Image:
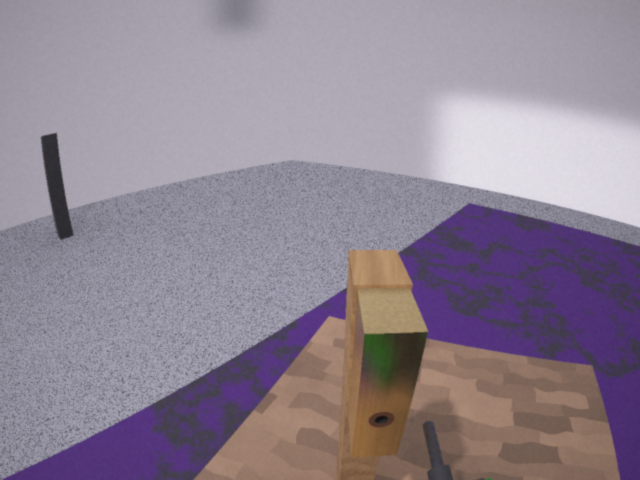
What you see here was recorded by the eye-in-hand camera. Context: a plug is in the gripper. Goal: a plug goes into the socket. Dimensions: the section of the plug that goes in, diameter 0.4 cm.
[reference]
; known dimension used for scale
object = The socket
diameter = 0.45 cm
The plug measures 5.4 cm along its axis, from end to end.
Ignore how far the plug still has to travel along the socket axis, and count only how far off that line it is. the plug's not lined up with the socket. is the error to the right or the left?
to the right
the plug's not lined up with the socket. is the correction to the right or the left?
to the left
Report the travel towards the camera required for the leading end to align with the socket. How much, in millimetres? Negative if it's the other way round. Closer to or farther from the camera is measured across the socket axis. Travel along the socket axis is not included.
7.8
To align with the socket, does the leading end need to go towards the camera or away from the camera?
towards
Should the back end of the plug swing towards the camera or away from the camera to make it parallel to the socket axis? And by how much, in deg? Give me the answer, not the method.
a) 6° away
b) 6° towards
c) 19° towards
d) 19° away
b
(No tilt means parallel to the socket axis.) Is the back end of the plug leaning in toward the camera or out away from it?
away
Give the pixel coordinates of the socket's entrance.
(381, 419)
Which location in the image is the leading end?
(427, 422)
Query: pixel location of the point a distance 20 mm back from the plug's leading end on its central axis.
(439, 475)
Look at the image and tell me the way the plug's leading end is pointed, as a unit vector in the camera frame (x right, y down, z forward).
[0.00, -0.47, 0.88]
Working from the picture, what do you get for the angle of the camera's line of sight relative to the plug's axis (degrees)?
62°
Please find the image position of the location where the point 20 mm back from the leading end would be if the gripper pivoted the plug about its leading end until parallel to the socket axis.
(440, 472)
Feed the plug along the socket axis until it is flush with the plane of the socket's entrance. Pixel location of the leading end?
(427, 422)
